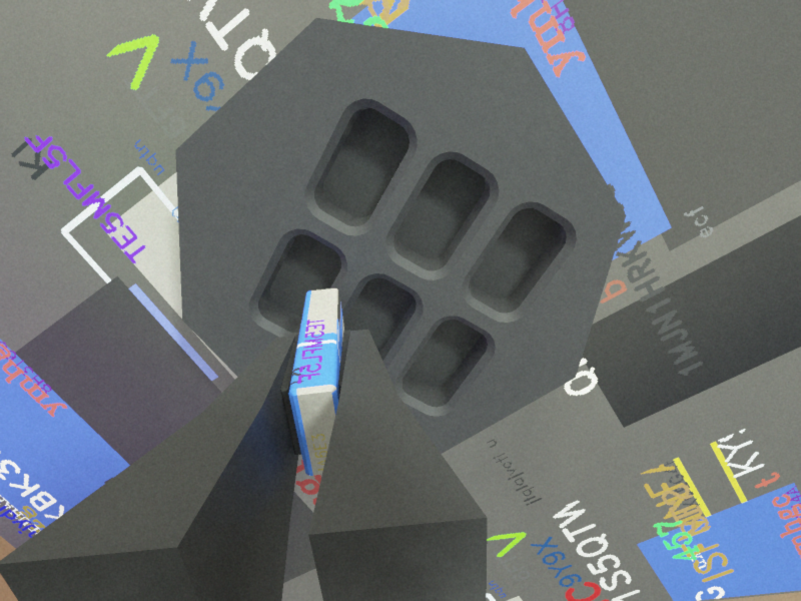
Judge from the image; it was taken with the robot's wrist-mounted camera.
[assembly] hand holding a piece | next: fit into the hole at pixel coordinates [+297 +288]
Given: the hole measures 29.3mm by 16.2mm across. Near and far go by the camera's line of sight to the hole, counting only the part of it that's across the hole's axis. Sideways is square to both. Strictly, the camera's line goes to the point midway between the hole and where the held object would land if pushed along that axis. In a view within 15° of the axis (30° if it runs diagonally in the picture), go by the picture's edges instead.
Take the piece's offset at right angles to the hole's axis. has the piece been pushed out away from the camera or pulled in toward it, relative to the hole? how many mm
pushed out away from the camera, 3 mm

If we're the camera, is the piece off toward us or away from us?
away from us

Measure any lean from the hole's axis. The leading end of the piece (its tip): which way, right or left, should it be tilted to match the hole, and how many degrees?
Right, 10°

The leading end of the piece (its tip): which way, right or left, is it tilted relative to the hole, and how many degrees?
Left, 10°

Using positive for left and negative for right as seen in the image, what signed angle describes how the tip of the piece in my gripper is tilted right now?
10°

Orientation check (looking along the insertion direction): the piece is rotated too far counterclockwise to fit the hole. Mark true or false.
True

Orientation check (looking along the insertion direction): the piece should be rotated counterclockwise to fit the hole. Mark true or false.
False

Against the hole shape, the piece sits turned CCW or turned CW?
CCW

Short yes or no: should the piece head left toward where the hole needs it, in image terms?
Yes
